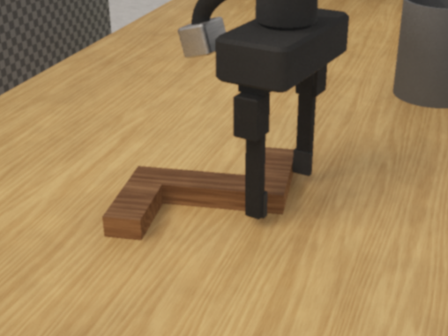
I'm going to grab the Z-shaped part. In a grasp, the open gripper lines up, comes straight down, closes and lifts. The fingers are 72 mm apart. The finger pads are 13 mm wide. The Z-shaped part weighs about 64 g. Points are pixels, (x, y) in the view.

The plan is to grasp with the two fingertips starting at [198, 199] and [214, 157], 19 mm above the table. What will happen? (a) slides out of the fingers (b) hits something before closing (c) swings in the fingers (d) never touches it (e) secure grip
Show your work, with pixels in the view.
Way in: clear.
Between the pads: nothing. They close 2 mm short of it.
Answer: d
